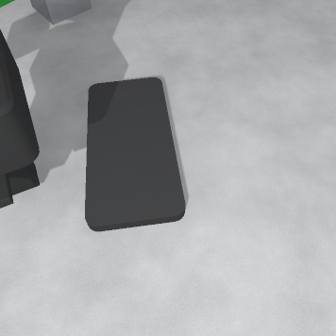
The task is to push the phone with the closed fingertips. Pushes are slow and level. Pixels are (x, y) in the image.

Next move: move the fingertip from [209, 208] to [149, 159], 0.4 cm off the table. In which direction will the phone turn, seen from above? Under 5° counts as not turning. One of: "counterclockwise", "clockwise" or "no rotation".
clockwise
